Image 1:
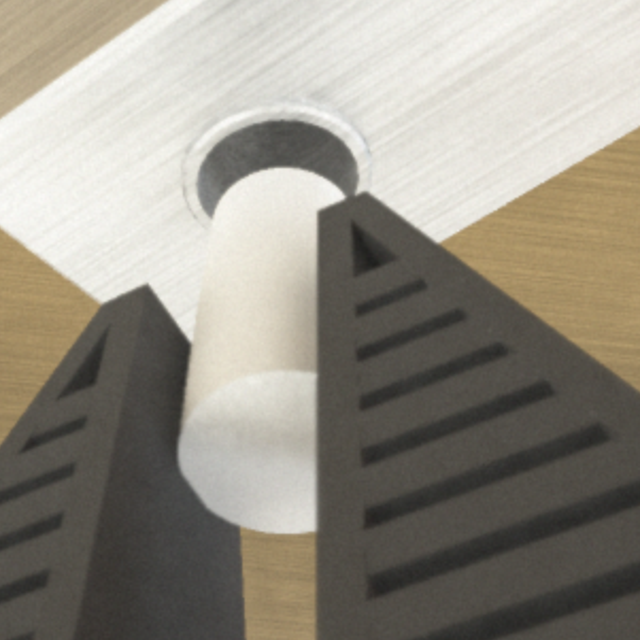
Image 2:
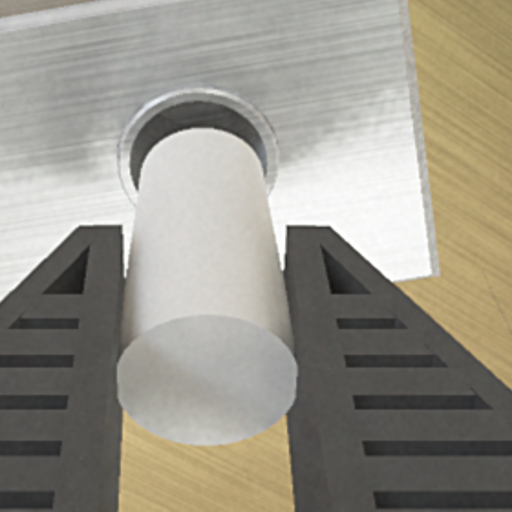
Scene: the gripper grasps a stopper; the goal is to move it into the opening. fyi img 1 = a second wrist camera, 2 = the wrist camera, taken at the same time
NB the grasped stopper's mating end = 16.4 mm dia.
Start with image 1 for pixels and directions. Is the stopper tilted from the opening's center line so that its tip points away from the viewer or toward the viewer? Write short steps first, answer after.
If it were straight, the stopper would be seen about 44° from end-on
It's seen about 35° from end-on
Its back end leans 44 - 35 = 9° toward the viewer, so its tip points away from the viewer
=> away
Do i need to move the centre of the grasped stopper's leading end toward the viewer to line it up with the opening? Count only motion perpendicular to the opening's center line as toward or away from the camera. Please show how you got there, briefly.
Image 1: tip at x=283, y=228, opening at x=277, y=182
Image 2: tip at x=201, y=178, opening at x=198, y=164
Let g be the gap along the axis, d the offset away from image 1's camera, and s the offset to the right in image 1
s ≈ 0.0 mm
In image 1 it looks 4.7 mm out along the axis: 0.68 g + 0.74 d = 4.7
In image 2 it looks 1.7 mm out along the axis: 0.44 g - 0.83 d - 0.36 s = 1.7
Solving: g = 5.8 mm, d = 1.0 mm
=> yes
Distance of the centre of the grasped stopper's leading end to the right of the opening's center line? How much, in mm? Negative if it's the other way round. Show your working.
Tip at x=283, y=228, opening at x=277, y=182
Gap along the axis ≈ 5.8 mm
Pushed straight in, it lands at x=278, y=189
Its miss has a component of 0.2 px to the right
Scale that way ≈ 9.5 px/mm
Offset = 0.2 / 9.5 = 0.0 mm
=> 0.0
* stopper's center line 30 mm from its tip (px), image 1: x=286, y=440
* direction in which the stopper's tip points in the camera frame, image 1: [0.02, -0.45, 0.89]
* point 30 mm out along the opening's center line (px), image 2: x=202, y=297
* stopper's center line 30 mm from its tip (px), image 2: x=206, y=369
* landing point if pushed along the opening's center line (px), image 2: x=201, y=157
